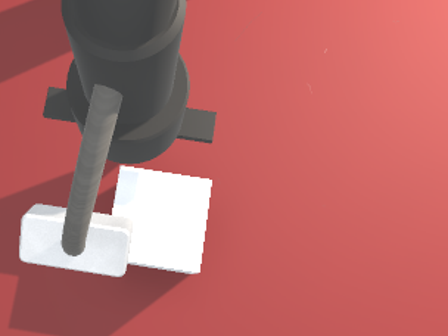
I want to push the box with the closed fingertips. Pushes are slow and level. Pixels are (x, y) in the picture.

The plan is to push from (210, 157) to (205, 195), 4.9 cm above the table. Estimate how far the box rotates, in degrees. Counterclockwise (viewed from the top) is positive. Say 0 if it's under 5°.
-12
